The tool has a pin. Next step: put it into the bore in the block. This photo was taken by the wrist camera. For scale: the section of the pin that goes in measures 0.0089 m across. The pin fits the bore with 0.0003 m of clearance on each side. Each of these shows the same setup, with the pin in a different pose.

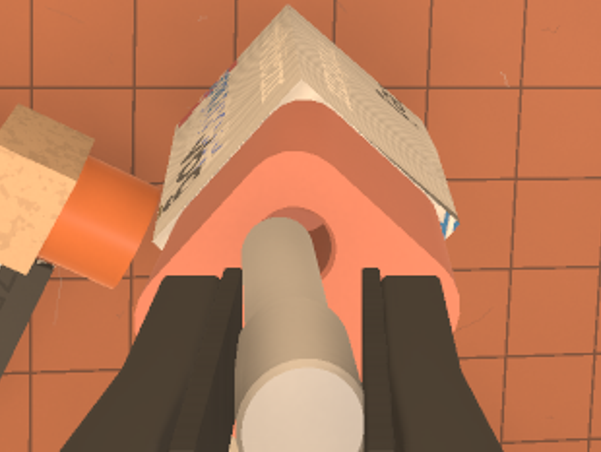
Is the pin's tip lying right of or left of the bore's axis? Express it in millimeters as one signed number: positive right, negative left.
-2.1
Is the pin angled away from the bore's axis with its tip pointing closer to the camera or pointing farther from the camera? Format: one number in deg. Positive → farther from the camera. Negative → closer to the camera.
1

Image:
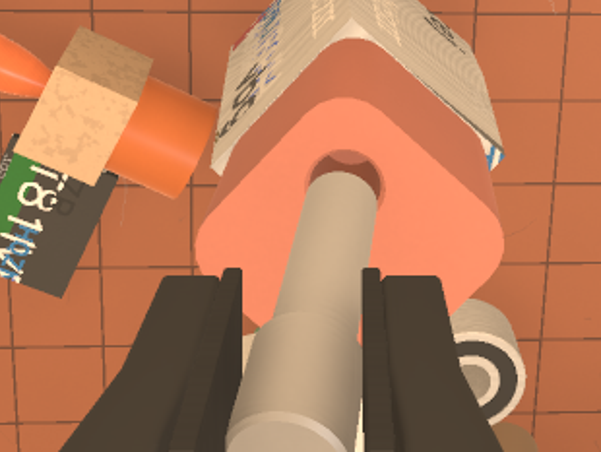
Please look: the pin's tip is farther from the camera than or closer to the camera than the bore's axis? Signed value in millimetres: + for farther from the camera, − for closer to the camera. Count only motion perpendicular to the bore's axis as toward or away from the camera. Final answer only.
-1.8
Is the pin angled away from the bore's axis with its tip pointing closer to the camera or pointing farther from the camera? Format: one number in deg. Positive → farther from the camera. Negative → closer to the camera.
-10

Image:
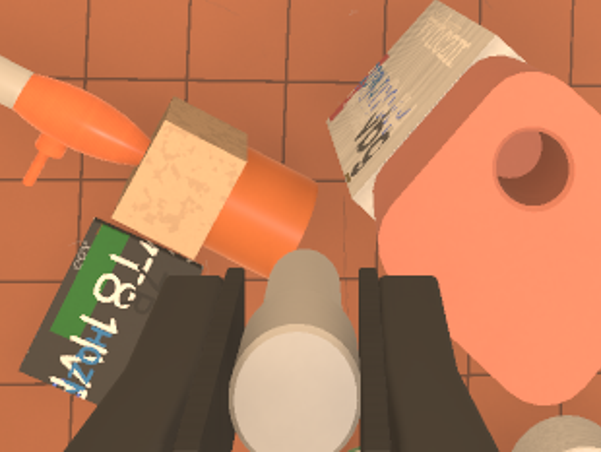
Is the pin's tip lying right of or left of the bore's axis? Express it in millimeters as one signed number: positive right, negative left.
-29.1
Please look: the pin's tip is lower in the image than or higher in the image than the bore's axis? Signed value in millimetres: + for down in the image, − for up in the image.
13.3
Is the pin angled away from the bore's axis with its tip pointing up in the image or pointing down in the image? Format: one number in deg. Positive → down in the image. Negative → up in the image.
4

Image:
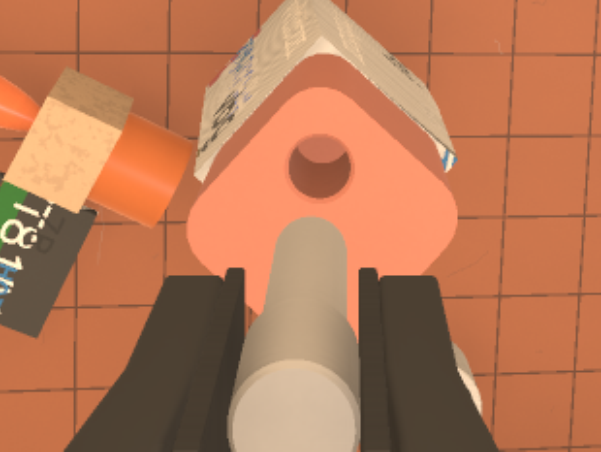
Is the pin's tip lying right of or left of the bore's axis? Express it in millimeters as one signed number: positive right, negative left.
-0.1
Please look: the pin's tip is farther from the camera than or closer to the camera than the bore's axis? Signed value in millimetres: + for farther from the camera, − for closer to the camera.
2.2
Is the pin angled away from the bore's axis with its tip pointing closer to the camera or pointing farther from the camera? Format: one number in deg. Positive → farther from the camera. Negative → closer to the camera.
0
